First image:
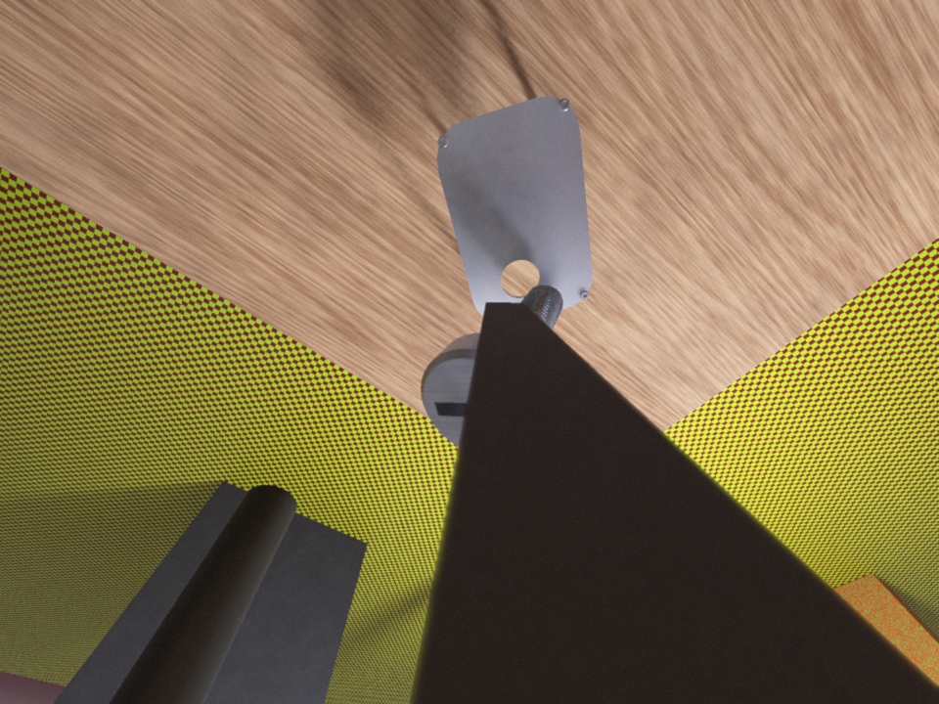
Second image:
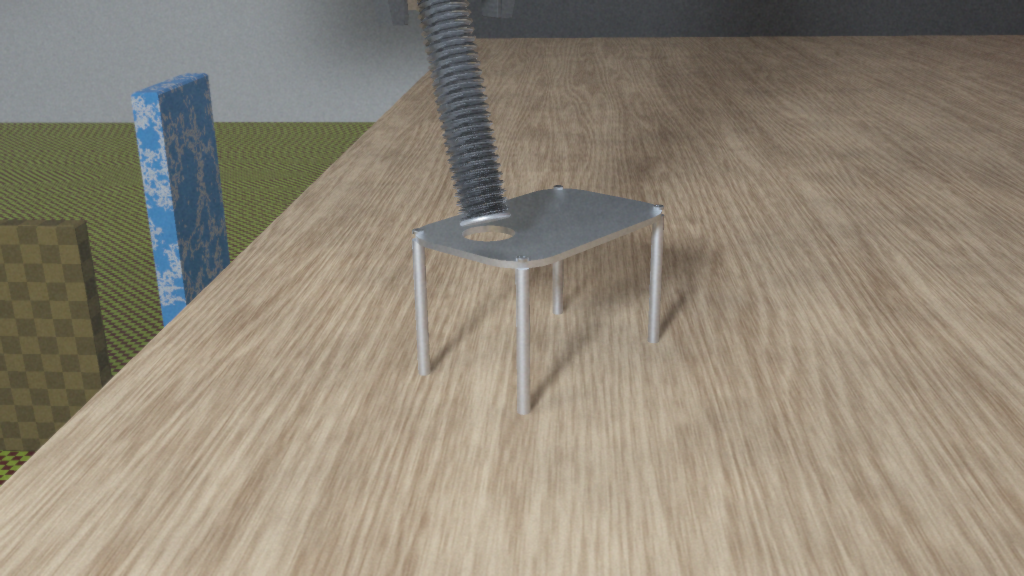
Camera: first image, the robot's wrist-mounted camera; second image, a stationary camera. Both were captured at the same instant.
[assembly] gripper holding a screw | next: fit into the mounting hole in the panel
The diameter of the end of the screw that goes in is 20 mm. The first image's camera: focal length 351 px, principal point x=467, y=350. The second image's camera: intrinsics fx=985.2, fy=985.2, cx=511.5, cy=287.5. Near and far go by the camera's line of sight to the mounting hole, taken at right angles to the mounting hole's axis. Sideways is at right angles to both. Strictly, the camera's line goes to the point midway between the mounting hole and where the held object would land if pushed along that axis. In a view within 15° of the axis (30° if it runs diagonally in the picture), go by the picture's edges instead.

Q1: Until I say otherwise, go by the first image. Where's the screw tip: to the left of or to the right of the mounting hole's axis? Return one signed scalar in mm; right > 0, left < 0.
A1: 7.3
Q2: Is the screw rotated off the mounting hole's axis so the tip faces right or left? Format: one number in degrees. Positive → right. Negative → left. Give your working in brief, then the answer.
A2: Tip at x=544, y=302
10 mm back along its center line: x=540, y=308
If it were straight, that would be at x=548, y=309
The difference has a component of 6.6 px left
At about 2.06 px/mm, that's 6.6 / 2.06 = 3.2 mm
Its rear end leans asin(3.2 / 10) = 19° that way, so its tip points right
Final answer: 19
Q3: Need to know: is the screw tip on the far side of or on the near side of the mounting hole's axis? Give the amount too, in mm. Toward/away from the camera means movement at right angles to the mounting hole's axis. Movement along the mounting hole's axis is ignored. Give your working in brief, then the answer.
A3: The first image: tip at x=544, y=302, mounting hole at x=520, y=279
The second image: tip at x=485, y=221, mounting hole at x=488, y=233
Let g be the gap along the axis, d the offset away from the first image's camera, and s the offset to the right in the first image
s ≈ 7.3 mm
In the first image it looks 15.5 mm out along the axis: 0.33 g + 0.94 d - 0.05 s = 15.5
In the second image it looks 4.4 mm out along the axis: 0.96 g - 0.25 d - 0.15 s = 4.4
Solving: g = 9.3 mm, d = 13.6 mm
Final answer: Far side, 13.6 mm
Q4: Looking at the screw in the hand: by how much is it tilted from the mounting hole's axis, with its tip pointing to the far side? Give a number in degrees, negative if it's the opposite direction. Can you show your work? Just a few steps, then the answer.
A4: Tip at x=544, y=302
10 mm back along its center line: x=540, y=308
If it were straight, that would be at x=548, y=309
The difference has a component of 3.4 px to the near side
At about 1.81 px/mm, that's 3.4 / 1.81 = 1.9 mm
Its rear end leans asin(1.9 / 10) = 11° that way, so its tip points to the far side
Final answer: 11
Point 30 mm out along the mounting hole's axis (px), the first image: x=527, y=300
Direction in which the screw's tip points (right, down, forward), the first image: [0.39, -0.43, 0.82]
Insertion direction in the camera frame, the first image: [0.02, -0.49, 0.87]
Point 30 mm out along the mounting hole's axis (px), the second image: x=486, y=157
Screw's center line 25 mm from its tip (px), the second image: x=472, y=155
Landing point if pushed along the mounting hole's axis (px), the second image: x=486, y=245
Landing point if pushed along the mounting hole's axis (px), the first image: x=542, y=295
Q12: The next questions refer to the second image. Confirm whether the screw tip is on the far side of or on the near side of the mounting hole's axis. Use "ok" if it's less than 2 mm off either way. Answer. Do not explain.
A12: Near side
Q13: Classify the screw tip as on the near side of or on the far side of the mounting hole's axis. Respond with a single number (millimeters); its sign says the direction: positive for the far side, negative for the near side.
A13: -15.4
